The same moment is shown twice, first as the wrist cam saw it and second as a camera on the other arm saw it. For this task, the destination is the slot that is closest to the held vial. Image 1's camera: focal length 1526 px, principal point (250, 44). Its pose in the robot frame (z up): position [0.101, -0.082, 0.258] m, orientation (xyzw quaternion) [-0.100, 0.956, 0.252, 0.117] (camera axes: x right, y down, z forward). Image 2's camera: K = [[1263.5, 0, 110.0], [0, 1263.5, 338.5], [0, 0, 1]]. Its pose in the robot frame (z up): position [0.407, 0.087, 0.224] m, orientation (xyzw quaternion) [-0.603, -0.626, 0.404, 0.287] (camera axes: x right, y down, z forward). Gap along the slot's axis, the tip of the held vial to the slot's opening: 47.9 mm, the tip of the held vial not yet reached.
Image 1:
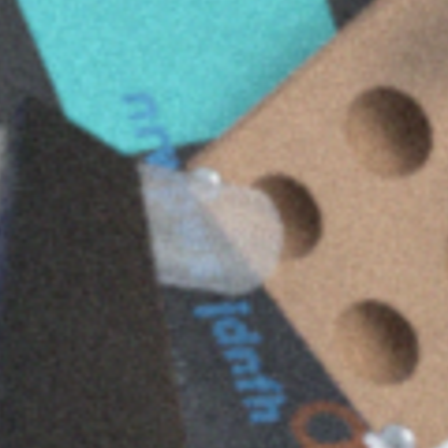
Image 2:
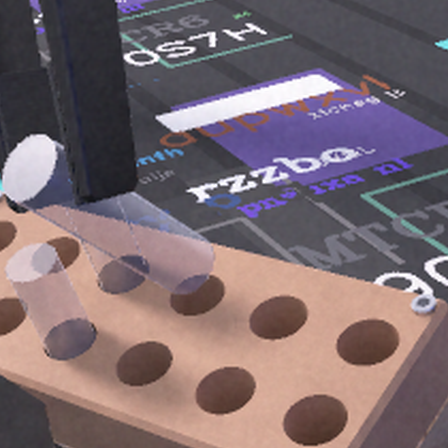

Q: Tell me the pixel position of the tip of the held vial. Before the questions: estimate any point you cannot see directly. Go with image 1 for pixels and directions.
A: (244, 241)
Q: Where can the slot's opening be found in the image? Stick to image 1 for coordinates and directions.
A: (388, 133)
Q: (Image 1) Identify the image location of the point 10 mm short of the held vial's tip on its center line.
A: (201, 232)
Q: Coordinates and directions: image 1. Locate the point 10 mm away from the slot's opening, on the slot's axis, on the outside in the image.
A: (364, 149)
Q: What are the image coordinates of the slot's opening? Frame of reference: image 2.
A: (225, 390)
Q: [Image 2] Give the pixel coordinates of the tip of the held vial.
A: (190, 266)
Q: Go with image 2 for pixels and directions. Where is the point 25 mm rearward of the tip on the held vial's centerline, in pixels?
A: (127, 228)
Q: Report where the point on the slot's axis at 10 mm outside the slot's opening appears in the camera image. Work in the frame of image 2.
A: (215, 366)
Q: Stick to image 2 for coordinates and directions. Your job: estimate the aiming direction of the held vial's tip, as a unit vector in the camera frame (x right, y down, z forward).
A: [0.63, 0.31, 0.71]
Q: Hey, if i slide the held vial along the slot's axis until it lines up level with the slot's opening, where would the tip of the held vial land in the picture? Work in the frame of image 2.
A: (238, 391)
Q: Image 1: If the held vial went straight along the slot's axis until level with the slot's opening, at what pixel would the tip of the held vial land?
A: (376, 149)
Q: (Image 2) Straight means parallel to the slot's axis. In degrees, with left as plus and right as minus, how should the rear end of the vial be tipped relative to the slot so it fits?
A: -24.5°
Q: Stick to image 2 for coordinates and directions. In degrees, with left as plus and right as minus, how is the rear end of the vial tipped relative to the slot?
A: +24.5°
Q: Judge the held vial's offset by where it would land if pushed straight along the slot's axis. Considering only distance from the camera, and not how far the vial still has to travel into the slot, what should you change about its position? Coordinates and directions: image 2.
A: Move it farther from the camera
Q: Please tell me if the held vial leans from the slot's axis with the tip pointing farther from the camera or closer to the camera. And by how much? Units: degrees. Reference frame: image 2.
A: 12.4 degrees farther
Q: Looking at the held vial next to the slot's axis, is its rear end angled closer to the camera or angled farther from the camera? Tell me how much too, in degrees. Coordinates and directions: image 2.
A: 12.4 degrees closer
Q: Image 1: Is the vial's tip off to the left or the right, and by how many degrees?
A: The right, 12.1°
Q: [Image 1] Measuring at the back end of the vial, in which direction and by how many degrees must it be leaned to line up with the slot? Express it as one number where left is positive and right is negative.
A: -12.1°
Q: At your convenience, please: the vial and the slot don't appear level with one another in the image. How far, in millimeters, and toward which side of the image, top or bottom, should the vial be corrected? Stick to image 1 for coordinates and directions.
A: Toward the top, 3.4 mm
